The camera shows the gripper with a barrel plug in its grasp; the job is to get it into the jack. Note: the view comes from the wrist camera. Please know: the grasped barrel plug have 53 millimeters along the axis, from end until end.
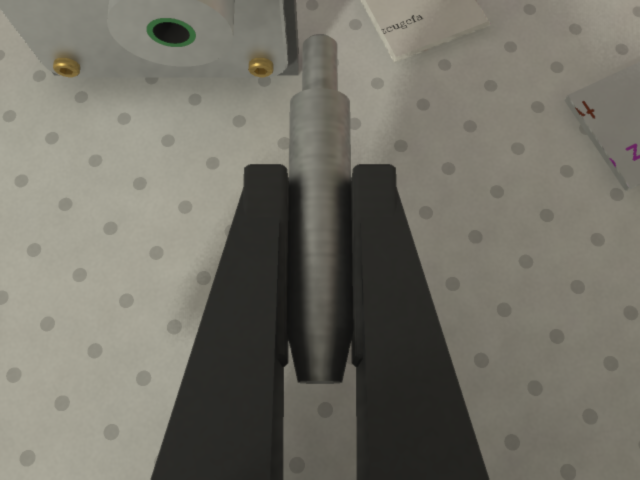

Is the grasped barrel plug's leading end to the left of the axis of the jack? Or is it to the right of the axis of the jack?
Right
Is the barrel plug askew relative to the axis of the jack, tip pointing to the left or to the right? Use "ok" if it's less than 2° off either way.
ok
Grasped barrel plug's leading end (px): [320, 41]
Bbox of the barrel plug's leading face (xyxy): [307, 33, 332, 48]
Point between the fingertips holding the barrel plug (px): [320, 180]
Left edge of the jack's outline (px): [152, 31]
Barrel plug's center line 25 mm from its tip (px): [320, 189]
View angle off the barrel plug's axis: 56°
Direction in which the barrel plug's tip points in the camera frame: [0.00, -0.96, 0.29]
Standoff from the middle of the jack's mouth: 1.1 mm
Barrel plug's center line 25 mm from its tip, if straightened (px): [320, 189]
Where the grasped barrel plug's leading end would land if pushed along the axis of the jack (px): [320, 34]
